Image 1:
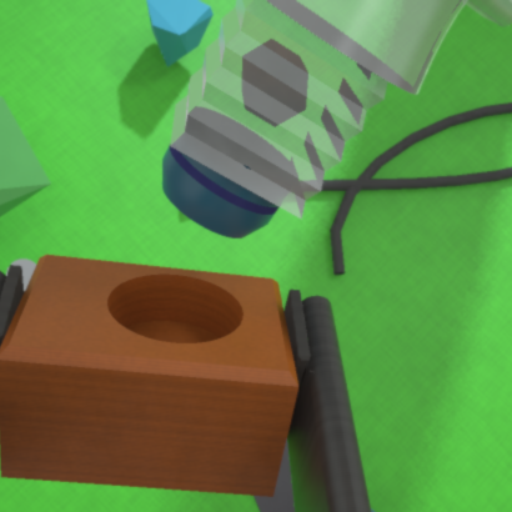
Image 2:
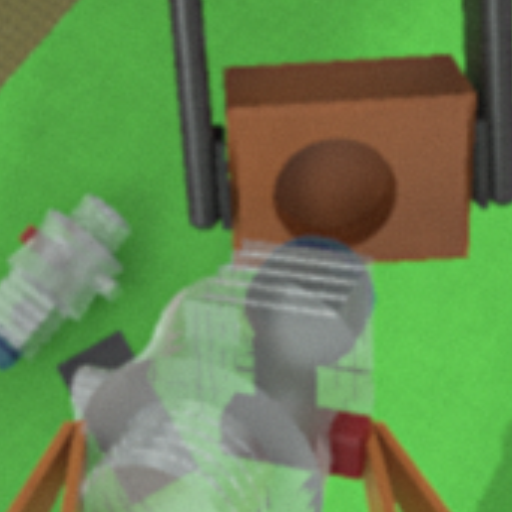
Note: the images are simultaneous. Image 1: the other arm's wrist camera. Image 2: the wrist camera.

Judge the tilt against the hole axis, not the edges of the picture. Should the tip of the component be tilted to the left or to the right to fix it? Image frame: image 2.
The tip should be tilted to the left.

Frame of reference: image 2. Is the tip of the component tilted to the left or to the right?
The tip is tilted to the right.

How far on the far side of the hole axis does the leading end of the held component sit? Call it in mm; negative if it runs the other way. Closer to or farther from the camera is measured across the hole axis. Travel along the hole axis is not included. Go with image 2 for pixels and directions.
9.2

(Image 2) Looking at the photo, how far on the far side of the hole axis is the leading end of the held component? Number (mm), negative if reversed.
9.2

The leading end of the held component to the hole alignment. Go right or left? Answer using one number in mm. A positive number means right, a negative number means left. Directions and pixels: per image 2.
5.2

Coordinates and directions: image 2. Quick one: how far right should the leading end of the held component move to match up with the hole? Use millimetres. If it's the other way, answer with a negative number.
5.2

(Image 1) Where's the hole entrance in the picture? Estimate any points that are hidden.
[176, 306]

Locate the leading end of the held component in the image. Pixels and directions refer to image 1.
[205, 208]

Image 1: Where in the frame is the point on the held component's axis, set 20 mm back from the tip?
[268, 104]

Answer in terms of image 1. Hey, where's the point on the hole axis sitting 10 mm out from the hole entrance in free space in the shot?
[182, 252]

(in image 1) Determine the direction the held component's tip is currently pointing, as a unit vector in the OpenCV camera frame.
[-0.51, 0.73, 0.45]

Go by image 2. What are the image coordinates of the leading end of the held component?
[324, 279]

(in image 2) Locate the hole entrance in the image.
[335, 195]

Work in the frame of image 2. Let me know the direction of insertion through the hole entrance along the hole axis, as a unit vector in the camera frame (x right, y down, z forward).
[0.00, -0.45, 0.89]

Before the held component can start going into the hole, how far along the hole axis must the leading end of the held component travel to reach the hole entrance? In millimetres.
14.0 mm

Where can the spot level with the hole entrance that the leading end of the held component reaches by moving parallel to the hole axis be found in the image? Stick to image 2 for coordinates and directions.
[317, 244]

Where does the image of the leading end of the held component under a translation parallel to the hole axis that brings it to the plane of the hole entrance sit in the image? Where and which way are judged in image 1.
[196, 280]

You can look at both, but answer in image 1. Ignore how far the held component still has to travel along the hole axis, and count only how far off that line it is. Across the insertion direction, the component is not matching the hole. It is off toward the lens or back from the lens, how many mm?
Back from the lens, 10.1 mm.

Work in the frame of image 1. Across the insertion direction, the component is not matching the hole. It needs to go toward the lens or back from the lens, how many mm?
Toward the lens, 10.1 mm.
